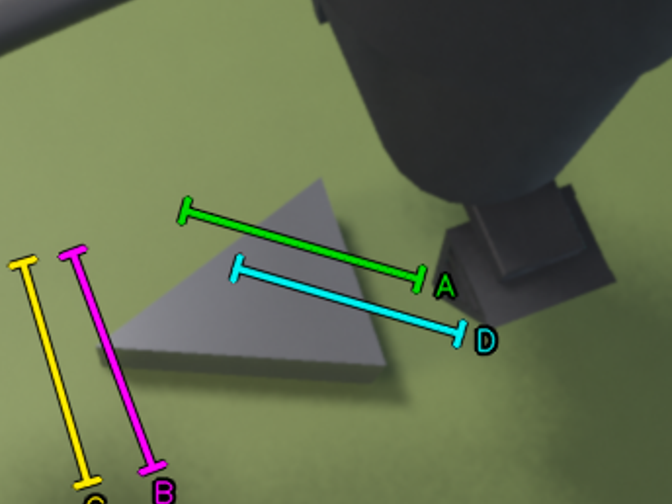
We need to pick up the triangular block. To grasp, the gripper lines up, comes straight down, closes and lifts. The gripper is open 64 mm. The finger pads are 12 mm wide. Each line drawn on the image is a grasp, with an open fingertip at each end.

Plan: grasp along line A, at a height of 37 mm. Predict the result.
The fingers miss it, and close on air.
